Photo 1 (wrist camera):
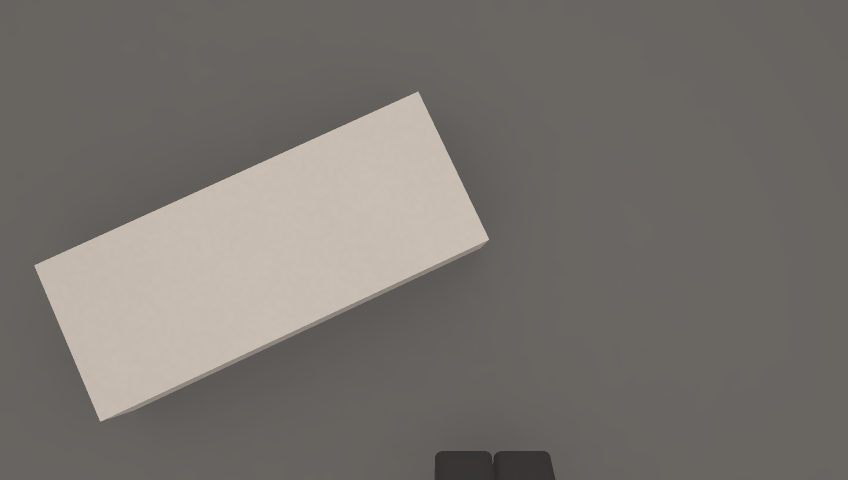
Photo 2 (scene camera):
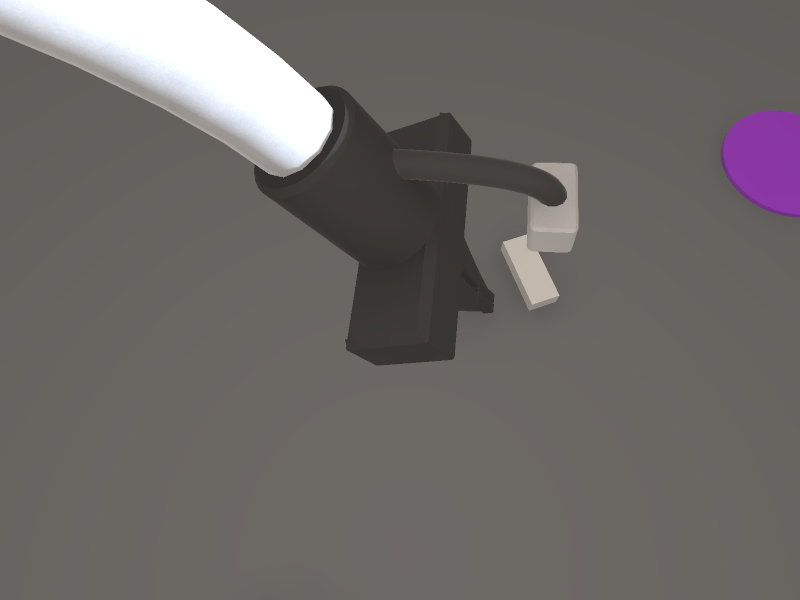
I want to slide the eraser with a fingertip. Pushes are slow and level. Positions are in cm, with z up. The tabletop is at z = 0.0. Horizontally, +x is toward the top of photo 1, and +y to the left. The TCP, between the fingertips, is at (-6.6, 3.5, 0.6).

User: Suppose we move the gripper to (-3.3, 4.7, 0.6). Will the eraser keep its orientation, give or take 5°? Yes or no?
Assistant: No

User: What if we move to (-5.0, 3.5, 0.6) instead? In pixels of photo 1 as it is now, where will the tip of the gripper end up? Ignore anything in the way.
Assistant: (490, 337)
